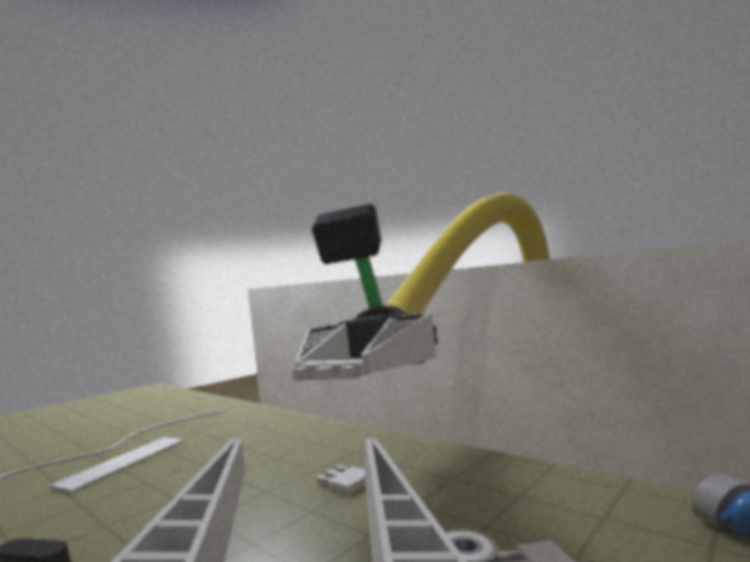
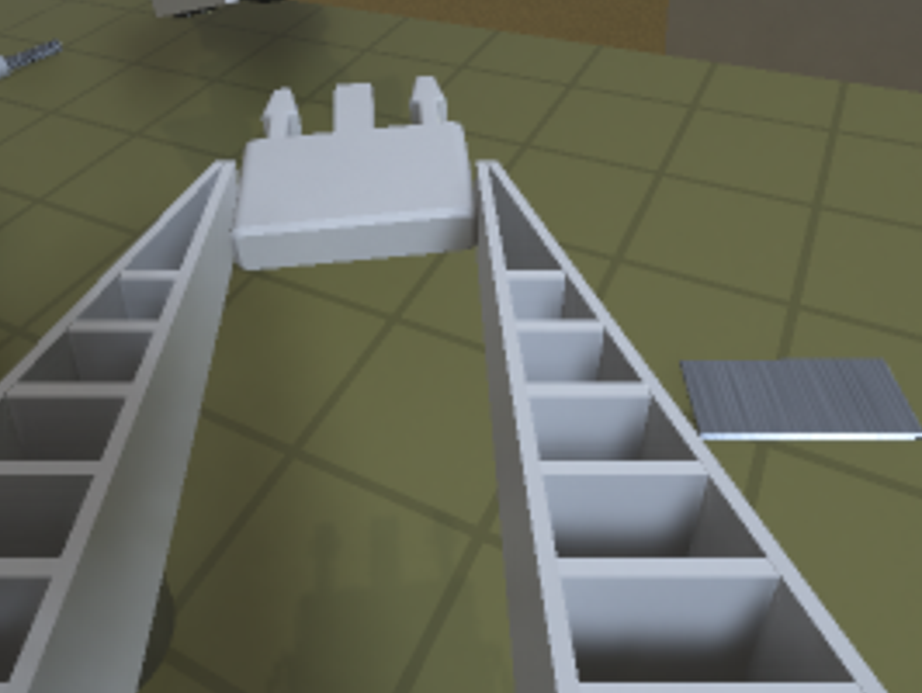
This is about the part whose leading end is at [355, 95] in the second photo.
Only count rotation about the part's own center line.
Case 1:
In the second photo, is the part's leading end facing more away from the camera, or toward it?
away
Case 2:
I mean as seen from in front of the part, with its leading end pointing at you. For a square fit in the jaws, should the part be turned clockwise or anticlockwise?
anticlockwise
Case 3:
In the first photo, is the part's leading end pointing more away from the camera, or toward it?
toward
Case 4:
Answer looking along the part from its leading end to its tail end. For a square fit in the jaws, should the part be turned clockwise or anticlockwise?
anticlockwise
